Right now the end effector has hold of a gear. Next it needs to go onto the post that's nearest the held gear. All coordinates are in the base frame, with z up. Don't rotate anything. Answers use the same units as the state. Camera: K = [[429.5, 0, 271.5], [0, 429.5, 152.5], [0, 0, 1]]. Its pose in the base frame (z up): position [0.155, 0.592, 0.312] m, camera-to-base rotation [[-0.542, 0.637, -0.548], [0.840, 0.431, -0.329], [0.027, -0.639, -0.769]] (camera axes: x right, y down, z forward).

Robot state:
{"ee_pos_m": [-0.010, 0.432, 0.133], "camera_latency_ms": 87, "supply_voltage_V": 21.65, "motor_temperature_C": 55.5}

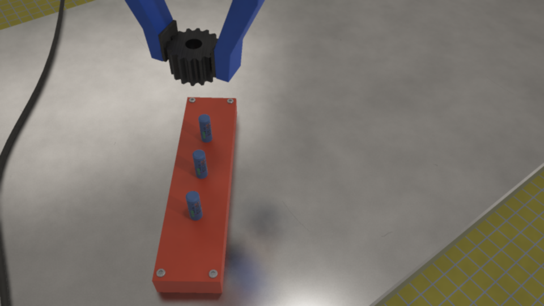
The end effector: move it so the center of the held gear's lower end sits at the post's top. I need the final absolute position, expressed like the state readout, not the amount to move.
[0.000, 0.431, 0.055]
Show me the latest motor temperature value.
55.5 C
